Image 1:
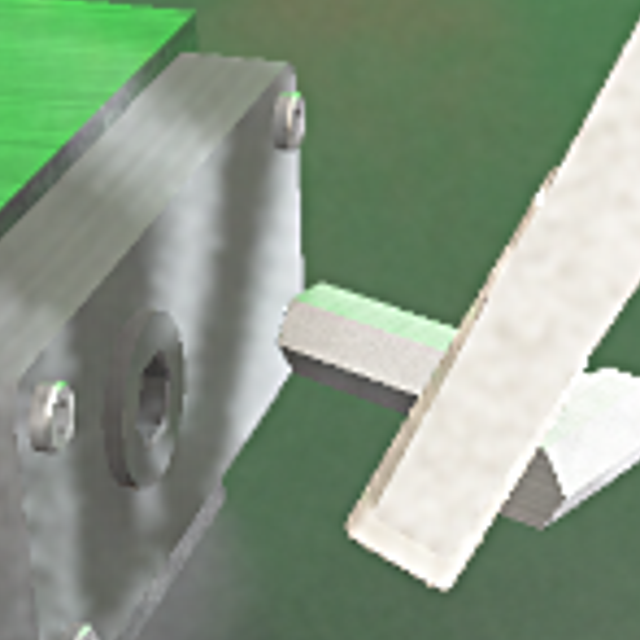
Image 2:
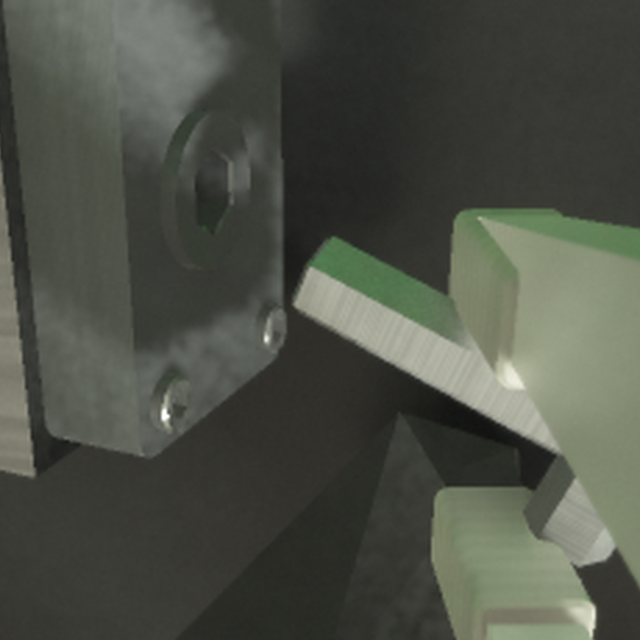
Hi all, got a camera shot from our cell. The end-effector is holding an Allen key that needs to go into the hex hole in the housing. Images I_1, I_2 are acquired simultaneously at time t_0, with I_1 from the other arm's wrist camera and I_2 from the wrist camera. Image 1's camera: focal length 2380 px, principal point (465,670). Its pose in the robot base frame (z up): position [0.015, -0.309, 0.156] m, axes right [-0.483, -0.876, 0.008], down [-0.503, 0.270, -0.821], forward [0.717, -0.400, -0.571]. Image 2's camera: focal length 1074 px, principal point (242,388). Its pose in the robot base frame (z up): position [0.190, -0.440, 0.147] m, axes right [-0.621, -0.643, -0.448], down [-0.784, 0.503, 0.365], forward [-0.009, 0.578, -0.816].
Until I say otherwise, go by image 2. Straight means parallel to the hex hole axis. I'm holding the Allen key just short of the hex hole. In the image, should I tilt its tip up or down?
Down
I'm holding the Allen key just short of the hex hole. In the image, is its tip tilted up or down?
Up
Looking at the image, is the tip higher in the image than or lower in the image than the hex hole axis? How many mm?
lower, 7 mm
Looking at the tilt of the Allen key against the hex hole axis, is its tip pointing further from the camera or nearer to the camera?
nearer
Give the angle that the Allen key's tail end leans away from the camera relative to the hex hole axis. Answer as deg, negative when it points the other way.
7
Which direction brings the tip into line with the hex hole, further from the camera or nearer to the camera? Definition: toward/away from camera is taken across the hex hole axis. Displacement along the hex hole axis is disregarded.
further
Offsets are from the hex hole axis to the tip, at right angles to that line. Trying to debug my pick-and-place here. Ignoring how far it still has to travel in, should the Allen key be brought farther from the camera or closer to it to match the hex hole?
Farther
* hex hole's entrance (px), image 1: (154,400)
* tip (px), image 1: (302,326)
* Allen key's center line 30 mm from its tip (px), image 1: (577,424)
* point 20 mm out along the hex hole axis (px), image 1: (353,426)
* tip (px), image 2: (311,273)
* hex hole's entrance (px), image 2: (215,191)
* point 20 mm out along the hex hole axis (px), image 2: (390,208)
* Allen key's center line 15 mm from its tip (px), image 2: (452,349)
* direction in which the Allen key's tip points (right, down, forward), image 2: [-0.84, -0.49, 0.23]
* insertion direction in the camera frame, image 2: [-0.89, -0.16, 0.42]
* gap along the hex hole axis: 16 mm
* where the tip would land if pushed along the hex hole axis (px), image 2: (161,253)
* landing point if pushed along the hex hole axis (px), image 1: (132,305)
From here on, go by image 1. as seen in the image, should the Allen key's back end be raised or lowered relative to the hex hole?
it should be raised.
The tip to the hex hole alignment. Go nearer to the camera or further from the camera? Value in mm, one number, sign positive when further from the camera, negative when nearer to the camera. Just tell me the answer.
9
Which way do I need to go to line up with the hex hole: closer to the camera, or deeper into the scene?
Deeper into the scene.
